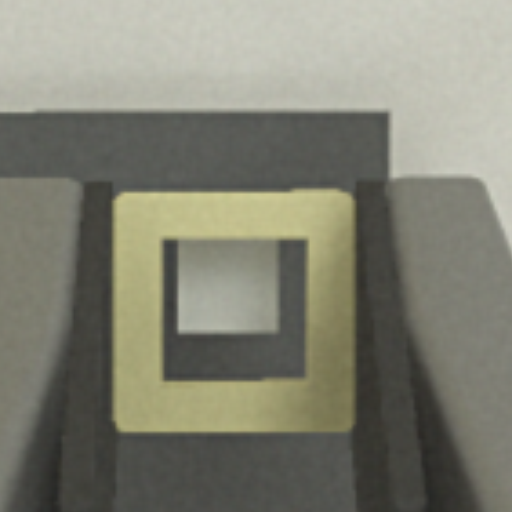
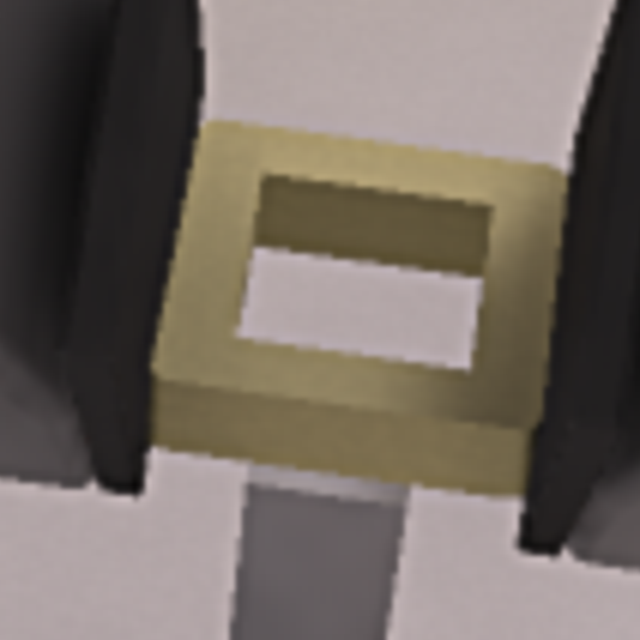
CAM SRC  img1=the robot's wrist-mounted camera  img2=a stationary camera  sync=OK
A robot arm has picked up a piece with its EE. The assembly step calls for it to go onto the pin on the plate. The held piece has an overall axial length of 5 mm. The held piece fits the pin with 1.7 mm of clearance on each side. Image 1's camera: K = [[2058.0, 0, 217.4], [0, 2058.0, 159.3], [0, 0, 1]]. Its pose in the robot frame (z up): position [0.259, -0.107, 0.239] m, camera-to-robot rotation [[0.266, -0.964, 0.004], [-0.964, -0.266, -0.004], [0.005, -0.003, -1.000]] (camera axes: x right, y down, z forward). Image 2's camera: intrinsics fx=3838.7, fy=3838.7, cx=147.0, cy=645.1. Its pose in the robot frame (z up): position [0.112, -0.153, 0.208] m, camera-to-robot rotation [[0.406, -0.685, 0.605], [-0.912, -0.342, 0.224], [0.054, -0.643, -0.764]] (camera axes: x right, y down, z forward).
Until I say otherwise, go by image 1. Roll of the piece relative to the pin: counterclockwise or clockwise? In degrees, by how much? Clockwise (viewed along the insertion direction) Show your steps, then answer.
Across its leading end, its midline runs from [117, 308] to [349, 307]
Matched to the pin, that would run from [117, 308] to [349, 307]
So it's rolled about 0°
Final answer: 0°

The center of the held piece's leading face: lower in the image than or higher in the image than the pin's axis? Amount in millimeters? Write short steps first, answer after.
Leading end at [233, 307], pin at [227, 283]
Gap along the axis ≈ 8.8 mm
Pushed straight on, it lands at [232, 300]
Its miss has a component of 18.0 px down in the image
Scale that way ≈ 11.36 px/mm
Offset = 18.0 / 11.36 = 1.6 mm
Final answer: 1.6 mm lower

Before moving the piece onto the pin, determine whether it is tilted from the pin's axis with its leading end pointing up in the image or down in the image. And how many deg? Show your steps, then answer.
Leading end at [233, 307]
10 mm back along its center line: [235, 316]
If it were straight, that would be at [235, 316]
The difference has a component of 0.1 px down in the image
At about 12.67 px/mm, that's 0.1 / 12.67 = 0.0 mm
Its rear end leans asin(0.0 / 10) = 0° that way
Final answer: 0°
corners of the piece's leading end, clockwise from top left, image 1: [117, 192], [349, 191], [350, 423], [118, 424]
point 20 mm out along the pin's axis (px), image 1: [230, 297]
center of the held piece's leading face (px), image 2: [355, 343]
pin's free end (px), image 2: [335, 436]
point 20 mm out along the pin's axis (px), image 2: [372, 162]
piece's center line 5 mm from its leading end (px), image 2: [364, 274]
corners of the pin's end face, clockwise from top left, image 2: [266, 367], [423, 390], [407, 506], [245, 483]
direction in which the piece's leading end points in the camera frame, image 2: [-0.05, 0.64, 0.76]
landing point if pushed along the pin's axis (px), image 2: [339, 458]
